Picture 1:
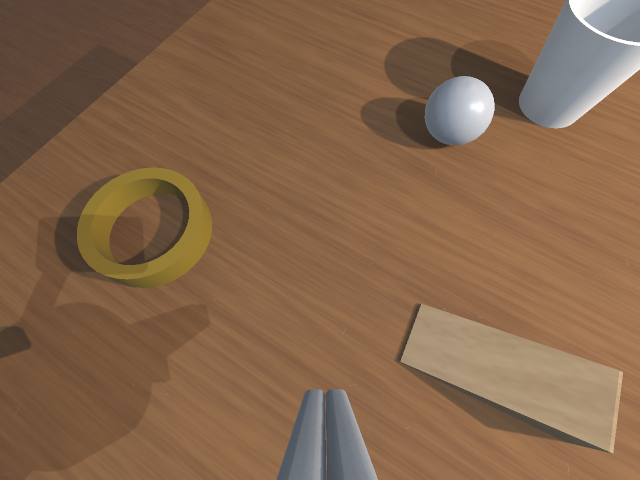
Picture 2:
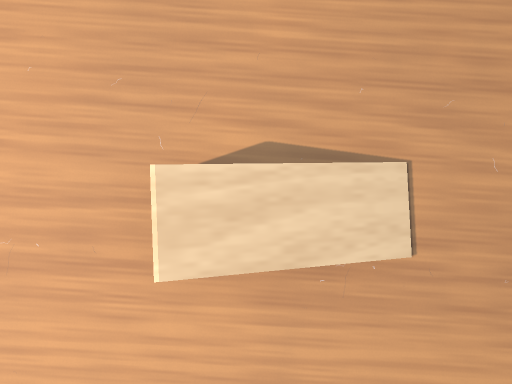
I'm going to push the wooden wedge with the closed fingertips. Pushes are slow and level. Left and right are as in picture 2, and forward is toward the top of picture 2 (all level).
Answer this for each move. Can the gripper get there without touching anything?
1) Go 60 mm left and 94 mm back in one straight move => Yes
